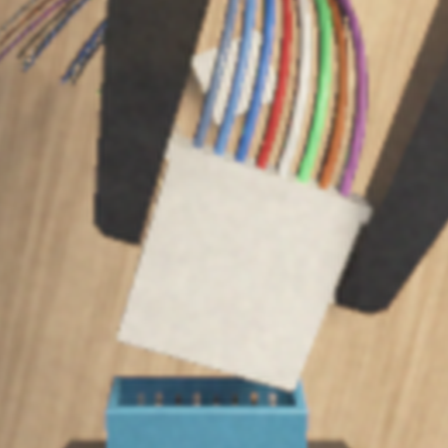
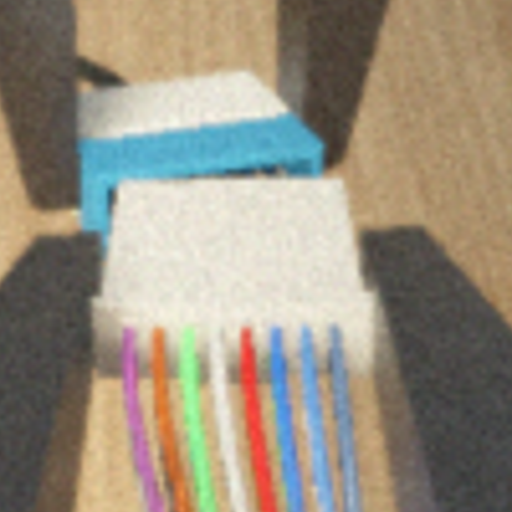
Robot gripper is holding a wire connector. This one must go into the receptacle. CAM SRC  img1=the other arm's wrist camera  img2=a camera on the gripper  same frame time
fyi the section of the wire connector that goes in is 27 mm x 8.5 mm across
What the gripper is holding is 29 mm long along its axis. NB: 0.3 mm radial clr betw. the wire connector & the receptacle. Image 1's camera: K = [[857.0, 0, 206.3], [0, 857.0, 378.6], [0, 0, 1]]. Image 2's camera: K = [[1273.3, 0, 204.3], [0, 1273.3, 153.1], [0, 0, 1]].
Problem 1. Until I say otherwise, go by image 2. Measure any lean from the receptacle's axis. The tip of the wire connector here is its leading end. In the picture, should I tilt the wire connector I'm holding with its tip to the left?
Yes
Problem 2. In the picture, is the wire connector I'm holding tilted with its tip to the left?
No
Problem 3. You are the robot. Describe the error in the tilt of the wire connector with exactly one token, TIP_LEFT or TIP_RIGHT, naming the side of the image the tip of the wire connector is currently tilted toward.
TIP_RIGHT
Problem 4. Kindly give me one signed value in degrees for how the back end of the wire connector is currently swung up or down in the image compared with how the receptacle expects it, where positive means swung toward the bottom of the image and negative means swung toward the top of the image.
+3°
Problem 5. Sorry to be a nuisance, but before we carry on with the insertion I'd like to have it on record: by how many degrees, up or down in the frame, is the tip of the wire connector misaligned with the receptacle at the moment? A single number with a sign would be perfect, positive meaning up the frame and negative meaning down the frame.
+3°
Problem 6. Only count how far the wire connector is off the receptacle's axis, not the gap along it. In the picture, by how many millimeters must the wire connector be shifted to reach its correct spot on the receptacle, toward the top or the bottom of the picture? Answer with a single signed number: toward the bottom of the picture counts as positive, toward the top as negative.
+2.6 mm
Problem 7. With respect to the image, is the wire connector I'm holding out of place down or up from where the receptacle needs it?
up
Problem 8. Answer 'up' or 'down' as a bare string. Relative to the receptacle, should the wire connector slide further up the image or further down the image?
down
